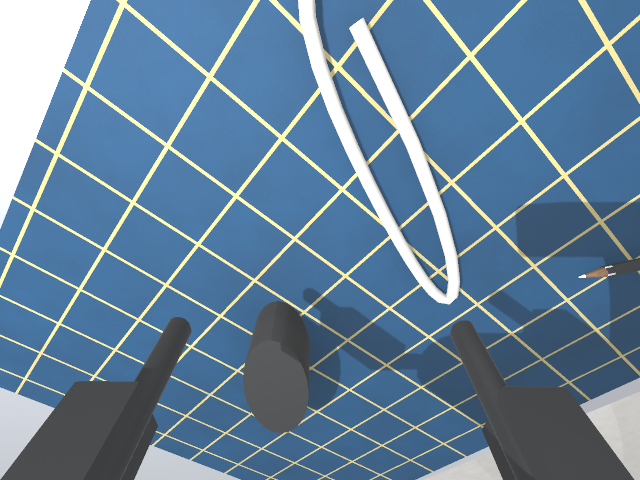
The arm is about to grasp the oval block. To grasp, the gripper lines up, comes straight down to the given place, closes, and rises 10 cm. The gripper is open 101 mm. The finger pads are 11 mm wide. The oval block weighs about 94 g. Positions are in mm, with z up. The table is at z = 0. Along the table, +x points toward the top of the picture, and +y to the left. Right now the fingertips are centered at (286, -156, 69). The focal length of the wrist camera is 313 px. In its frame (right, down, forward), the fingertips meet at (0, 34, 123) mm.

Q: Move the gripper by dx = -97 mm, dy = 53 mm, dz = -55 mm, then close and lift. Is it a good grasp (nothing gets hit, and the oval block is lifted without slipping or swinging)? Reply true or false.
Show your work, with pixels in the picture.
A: Open fingertips: (174, 366) and (317, 367)
Their height above the table: 14 mm
Way in: clear.
The fingers overlap it by 20 mm from their tips.
Width at the pads: 41 mm
Once gripped, the pads press on it head-on.
Weight: about 94 g
Center of mass: (279, 370), 1 mm horizontally from the middle of where it's gripped
The pads can hold that.
Answer: true

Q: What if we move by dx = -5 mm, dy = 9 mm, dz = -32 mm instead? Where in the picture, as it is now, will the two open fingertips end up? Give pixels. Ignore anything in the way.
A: (200, 283) and (407, 285)

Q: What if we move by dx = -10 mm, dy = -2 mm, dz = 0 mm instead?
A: (201, 342) and (447, 344)
